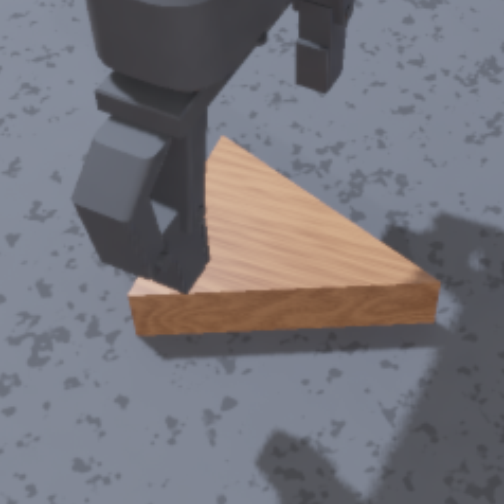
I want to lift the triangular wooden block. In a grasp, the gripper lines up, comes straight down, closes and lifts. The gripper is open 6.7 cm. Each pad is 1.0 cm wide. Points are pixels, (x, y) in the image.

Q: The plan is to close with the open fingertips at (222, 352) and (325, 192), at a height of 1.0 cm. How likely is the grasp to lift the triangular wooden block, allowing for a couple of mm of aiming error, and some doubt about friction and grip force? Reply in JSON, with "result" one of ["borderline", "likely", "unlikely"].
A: {"result": "likely"}
